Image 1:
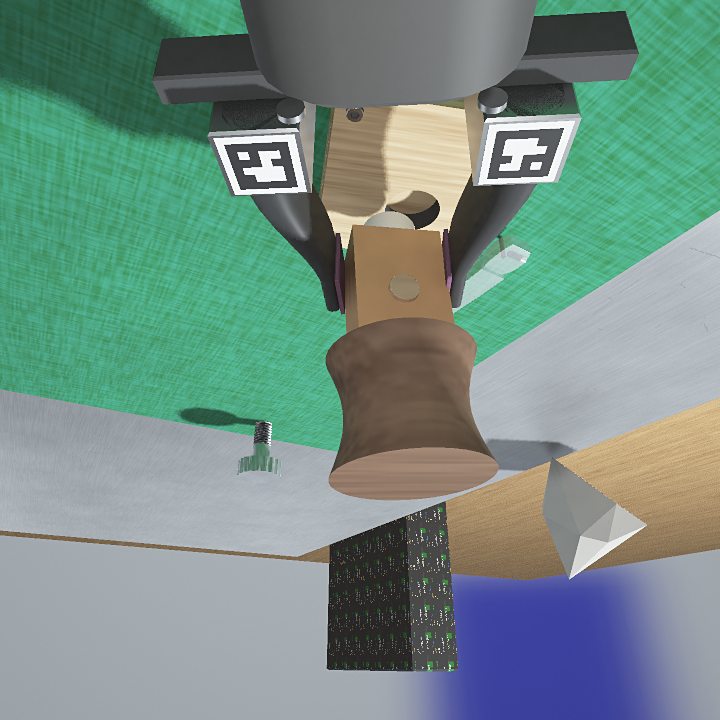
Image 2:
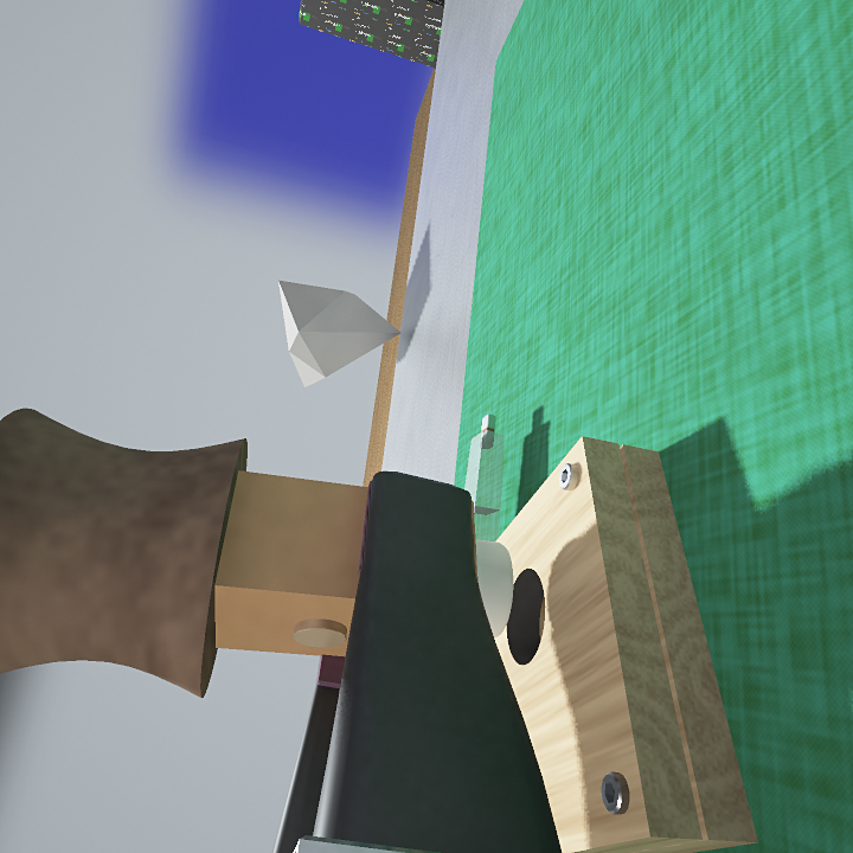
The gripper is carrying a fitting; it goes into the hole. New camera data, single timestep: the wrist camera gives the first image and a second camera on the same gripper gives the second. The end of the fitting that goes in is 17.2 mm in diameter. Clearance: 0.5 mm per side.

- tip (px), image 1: (387, 229)
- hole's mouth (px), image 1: (412, 211)
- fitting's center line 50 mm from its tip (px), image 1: (401, 365)
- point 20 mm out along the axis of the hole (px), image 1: (415, 258)
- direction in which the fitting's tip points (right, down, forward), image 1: [-0.05, -0.87, 0.49]
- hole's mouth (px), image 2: (524, 615)
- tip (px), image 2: (497, 590)
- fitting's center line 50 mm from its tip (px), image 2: (214, 561)
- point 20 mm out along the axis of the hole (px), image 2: (426, 602)
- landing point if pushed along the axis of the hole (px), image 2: (542, 596)
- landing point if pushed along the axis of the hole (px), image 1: (387, 209)

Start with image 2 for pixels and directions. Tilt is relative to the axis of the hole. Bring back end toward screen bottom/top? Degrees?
Toward screen top, 2°

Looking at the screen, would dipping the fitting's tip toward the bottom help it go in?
Yes

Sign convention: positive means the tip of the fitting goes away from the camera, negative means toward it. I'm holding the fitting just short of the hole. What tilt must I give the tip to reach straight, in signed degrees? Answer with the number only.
2

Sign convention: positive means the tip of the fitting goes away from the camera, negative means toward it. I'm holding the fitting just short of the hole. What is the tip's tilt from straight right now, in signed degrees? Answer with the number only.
-2

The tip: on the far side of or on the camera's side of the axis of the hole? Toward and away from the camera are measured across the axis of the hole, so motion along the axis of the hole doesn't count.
camera's side

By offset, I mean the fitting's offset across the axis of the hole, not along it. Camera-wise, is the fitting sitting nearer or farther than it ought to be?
nearer

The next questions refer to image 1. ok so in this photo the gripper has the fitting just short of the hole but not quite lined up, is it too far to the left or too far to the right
too far to the left

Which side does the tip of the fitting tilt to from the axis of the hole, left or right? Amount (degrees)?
left, 3°

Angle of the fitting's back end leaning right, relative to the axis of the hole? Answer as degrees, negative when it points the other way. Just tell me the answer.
+3
